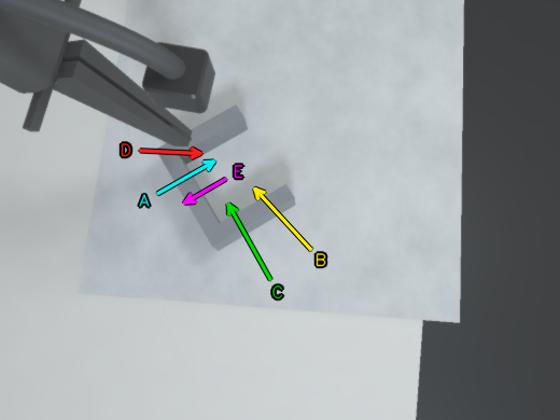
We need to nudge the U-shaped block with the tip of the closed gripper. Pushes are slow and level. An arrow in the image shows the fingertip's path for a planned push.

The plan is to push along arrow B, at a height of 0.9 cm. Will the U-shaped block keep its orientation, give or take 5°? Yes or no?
No
